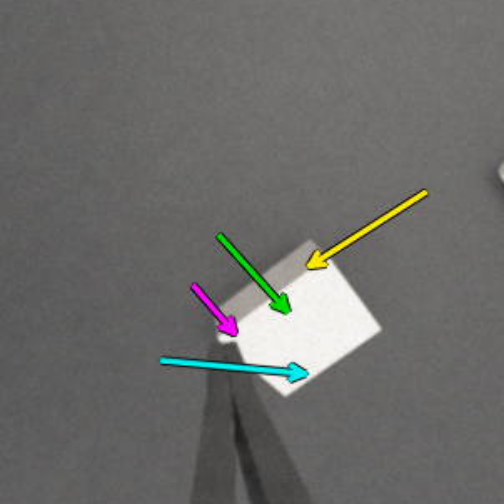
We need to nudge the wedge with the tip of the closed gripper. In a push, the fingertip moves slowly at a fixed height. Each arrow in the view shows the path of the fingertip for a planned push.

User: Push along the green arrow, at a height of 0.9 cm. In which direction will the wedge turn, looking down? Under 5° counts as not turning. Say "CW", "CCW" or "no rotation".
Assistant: no rotation
